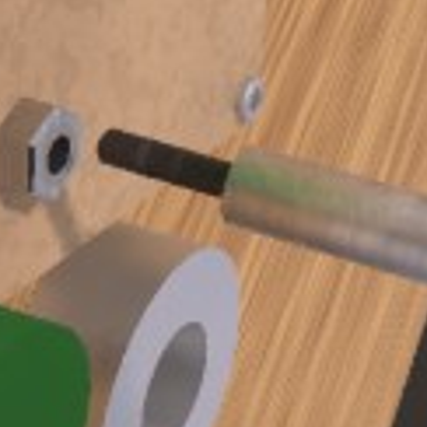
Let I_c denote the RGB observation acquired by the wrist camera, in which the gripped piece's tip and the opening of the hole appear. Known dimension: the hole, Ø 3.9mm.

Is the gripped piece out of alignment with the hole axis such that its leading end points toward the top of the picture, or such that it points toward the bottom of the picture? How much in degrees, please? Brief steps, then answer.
Leading end at (103, 144)
30 mm back along its center line: (405, 233)
If it were straight, that would be at (405, 224)
The difference has a component of 9.0 px toward the bottom of the picture
At about 11.44 px/mm, that's 9.0 / 11.44 = 0.8 mm
Its back end leans asin(0.8 / 30) = 2° that way, so its leading end points toward the top of the picture
Answer: Up, 2 degrees
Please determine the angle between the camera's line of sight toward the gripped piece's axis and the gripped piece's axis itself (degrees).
64 degrees
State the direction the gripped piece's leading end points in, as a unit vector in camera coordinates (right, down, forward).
[-0.94, -0.26, 0.21]
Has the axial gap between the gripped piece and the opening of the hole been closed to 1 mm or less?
No
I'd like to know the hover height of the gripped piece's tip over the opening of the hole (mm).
4.3 mm
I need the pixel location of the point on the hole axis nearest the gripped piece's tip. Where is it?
(99, 165)
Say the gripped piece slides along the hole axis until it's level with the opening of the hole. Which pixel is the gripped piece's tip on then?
(62, 133)
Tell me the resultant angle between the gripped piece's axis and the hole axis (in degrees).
2 degrees
